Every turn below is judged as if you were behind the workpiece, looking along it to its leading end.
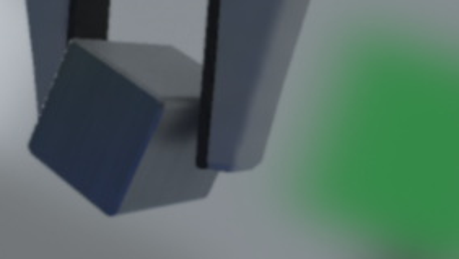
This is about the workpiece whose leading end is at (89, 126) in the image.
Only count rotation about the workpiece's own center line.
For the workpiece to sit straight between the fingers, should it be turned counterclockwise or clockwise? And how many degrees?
24° clockwise
